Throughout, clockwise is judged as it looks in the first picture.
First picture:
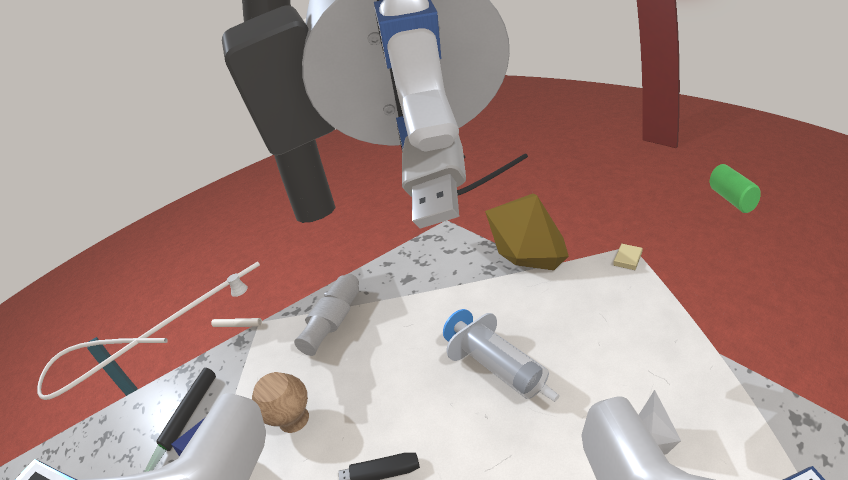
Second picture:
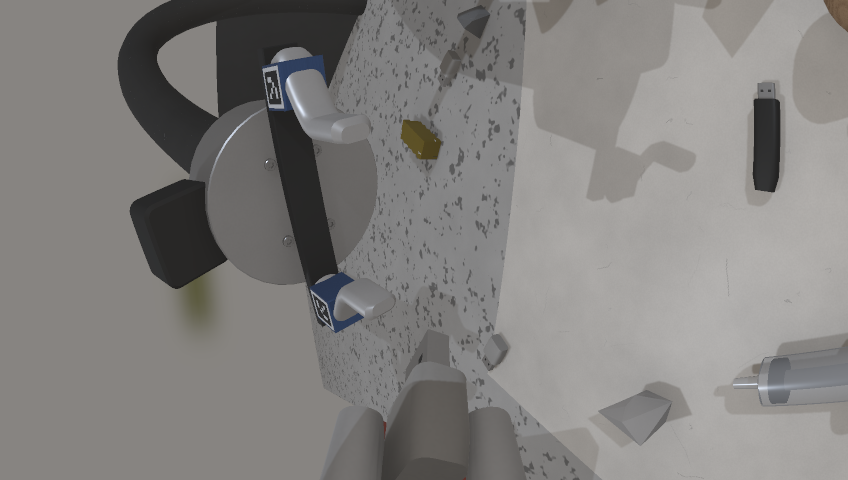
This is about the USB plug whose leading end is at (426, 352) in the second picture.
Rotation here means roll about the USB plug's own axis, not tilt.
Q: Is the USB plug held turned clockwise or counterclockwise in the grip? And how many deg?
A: counterclockwise, 22°
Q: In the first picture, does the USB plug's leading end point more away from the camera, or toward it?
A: toward
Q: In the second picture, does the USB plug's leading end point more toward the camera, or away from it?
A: away
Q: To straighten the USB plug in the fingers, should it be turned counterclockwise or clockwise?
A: clockwise
